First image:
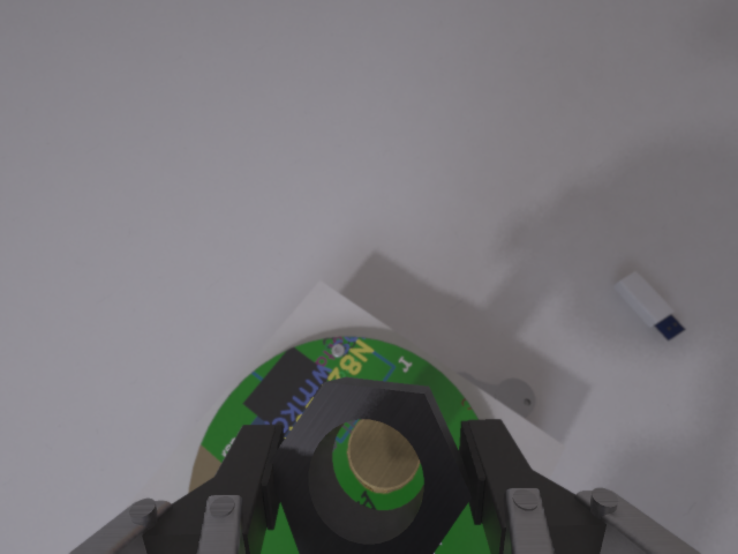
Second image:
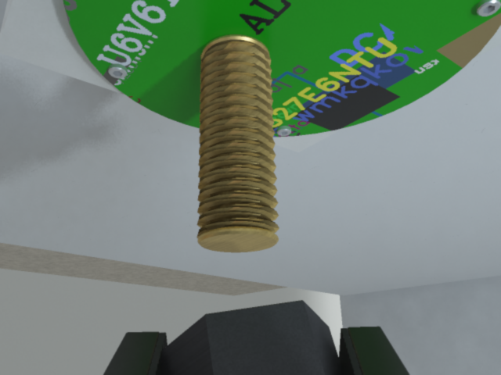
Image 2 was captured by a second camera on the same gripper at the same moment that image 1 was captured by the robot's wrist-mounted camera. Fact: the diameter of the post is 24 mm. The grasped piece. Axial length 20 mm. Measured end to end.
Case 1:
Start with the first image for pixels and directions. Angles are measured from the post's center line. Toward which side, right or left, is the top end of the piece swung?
left
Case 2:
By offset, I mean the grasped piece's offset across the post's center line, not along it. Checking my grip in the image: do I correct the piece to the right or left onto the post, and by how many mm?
Right, 1.8 mm
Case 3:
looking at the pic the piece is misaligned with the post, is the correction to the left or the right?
to the right
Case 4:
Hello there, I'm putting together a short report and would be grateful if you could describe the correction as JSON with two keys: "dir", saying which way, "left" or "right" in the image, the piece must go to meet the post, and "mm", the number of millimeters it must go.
{"dir": "right", "mm": 1.8}
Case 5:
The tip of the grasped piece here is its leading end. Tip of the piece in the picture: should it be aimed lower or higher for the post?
lower
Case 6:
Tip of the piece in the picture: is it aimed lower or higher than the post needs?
higher
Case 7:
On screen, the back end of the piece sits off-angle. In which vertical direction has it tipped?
Down
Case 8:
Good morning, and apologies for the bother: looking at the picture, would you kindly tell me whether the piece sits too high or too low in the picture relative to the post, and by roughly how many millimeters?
Too low, by 4.5 mm
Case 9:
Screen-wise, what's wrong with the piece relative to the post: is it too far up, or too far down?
It's too far down on the screen.
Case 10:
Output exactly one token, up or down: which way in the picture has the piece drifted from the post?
down
